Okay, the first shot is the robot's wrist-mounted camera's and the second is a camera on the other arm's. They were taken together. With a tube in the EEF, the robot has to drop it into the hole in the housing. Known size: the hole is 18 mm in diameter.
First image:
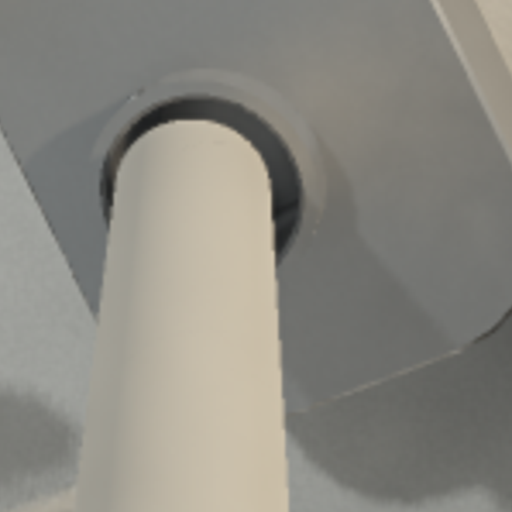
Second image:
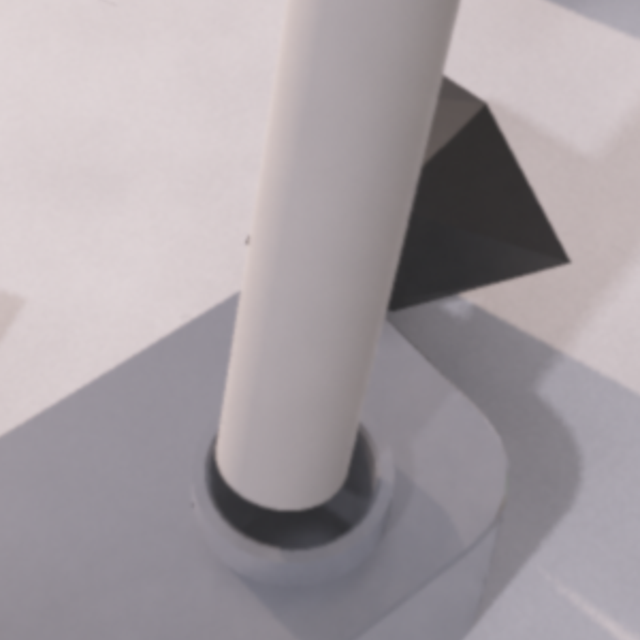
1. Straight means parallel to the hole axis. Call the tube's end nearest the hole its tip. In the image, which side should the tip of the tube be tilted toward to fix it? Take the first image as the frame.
Right
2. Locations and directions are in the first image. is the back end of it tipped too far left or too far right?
right
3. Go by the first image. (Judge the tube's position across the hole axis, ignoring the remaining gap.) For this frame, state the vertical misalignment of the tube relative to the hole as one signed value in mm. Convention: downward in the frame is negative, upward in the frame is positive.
+1 mm
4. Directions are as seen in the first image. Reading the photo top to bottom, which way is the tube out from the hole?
Toward the top
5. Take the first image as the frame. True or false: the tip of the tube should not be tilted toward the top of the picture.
True
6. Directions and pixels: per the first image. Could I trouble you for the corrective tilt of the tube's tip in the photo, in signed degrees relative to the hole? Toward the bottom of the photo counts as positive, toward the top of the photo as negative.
+9°
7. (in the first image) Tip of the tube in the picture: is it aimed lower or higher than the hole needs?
higher
